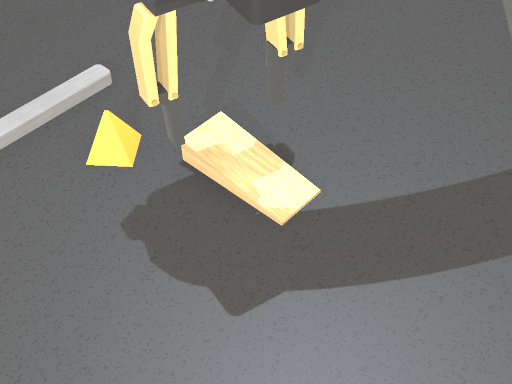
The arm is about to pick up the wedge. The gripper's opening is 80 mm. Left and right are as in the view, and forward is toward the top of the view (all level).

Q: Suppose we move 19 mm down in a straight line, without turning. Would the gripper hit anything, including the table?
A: No.
